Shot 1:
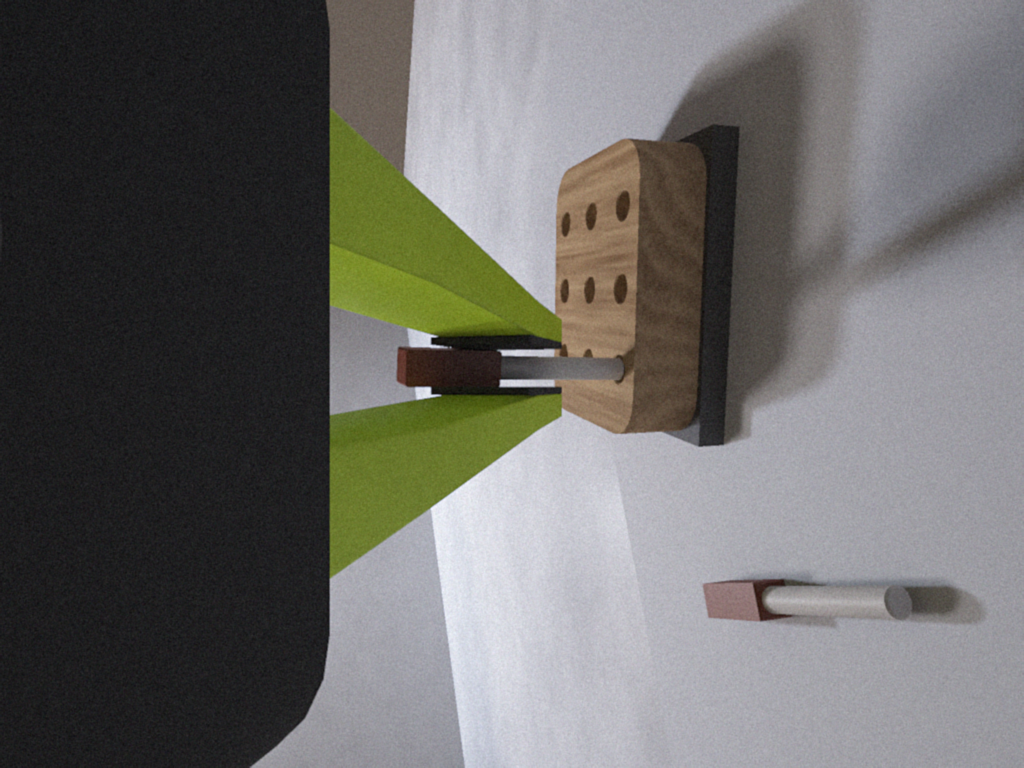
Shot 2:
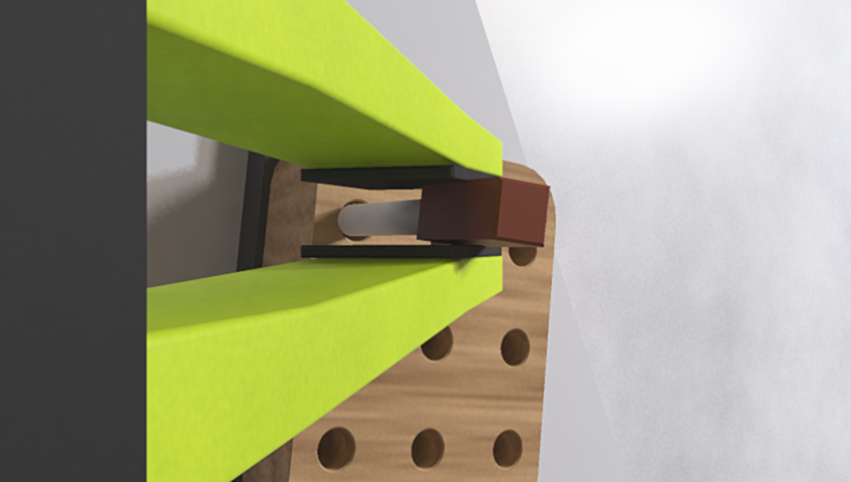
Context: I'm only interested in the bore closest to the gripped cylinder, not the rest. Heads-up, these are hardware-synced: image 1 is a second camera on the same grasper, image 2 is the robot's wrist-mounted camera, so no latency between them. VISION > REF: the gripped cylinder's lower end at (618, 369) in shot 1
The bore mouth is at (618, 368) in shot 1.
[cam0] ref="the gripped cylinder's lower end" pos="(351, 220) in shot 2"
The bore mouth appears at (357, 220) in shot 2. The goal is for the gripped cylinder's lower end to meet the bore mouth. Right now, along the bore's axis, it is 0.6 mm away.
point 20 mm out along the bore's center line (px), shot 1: (548, 370)
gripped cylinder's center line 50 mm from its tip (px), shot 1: (442, 366)
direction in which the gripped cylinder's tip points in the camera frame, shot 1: [0.90, 0.00, 0.43]
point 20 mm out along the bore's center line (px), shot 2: (419, 215)
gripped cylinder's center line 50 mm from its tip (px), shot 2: (486, 214)
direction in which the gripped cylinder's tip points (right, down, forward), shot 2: [-0.46, 0.00, 0.89]
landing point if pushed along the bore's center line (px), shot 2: (349, 220)
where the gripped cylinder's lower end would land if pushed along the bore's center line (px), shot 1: (620, 368)
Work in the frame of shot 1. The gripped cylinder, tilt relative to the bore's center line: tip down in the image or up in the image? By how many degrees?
down, 2 deg
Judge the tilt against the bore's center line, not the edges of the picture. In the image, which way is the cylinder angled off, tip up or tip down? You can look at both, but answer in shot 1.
Tip down
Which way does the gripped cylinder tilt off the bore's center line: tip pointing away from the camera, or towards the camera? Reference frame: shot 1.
away
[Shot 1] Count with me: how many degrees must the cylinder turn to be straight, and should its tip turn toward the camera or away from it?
10 degrees, toward the camera.
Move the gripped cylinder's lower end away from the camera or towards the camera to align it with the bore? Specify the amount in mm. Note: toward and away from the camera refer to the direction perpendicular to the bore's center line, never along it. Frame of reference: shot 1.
away, 1.7 mm
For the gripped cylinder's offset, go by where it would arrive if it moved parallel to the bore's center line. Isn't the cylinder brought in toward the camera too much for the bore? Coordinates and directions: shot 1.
Yes
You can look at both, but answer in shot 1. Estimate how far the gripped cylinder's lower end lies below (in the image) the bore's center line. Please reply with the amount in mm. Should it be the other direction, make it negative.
0.0
